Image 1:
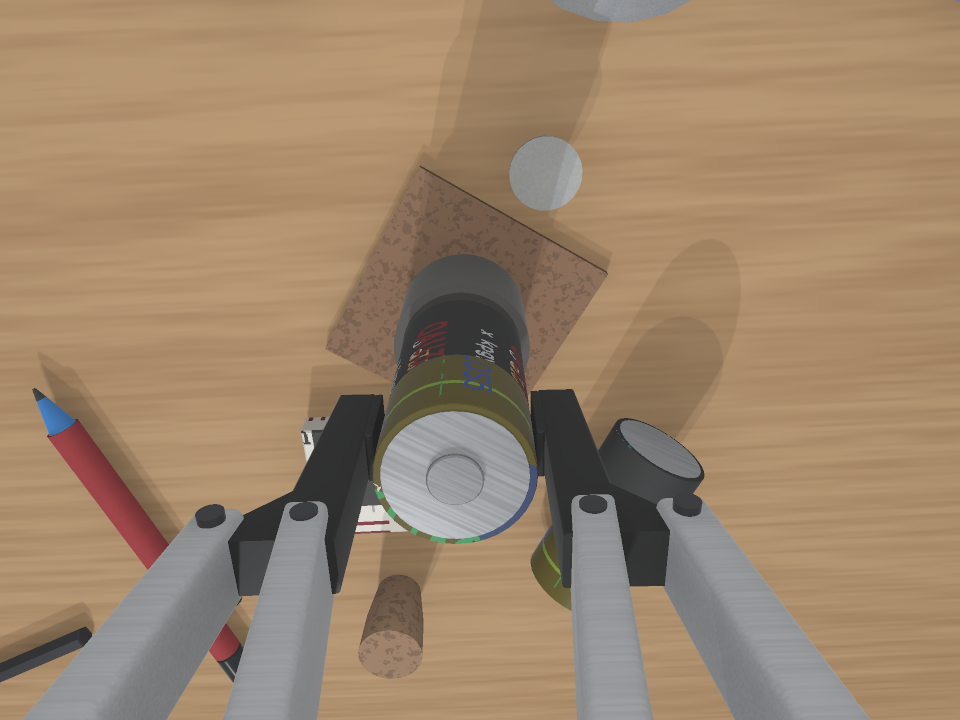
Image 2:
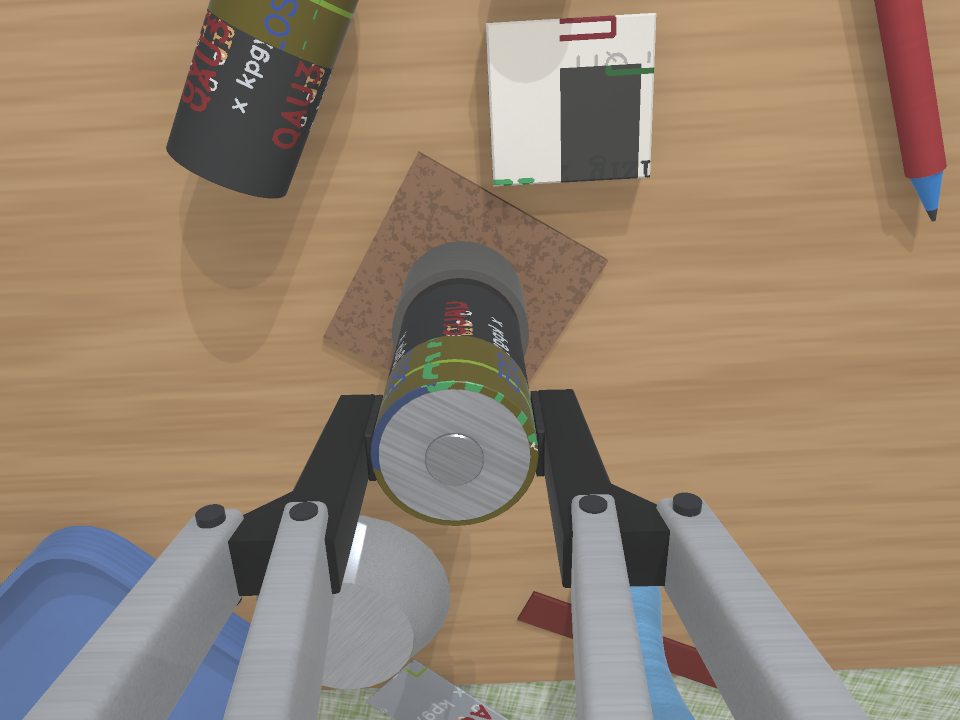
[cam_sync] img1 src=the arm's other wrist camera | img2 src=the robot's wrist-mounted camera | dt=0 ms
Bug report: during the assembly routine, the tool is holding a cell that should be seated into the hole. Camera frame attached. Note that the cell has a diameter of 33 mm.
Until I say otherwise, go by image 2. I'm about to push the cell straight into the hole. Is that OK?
Yes. It's lined up and straight, so guide it straight in.
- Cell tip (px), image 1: (461, 355)
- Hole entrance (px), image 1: (461, 349)
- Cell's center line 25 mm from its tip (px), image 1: (459, 396)
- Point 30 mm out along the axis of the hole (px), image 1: (459, 396)
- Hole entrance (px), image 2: (460, 335)
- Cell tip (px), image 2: (460, 341)
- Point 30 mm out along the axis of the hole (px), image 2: (458, 381)
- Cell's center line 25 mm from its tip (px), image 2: (458, 379)
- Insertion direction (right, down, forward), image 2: [0.00, -0.40, 0.92]
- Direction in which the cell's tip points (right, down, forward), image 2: [-0.01, -0.40, 0.92]
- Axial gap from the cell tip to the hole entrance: 0.0046 m
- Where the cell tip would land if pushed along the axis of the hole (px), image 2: (460, 335)
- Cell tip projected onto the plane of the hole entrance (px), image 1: (461, 349)
